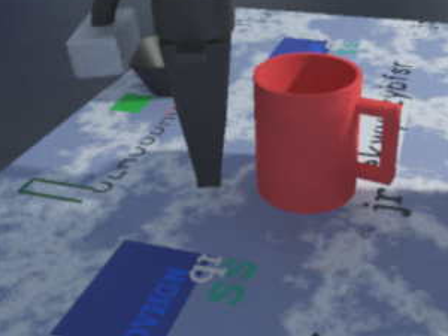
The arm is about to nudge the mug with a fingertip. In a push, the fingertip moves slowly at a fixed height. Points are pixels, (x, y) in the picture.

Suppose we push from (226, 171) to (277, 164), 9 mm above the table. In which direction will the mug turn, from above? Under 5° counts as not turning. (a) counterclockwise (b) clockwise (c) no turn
b
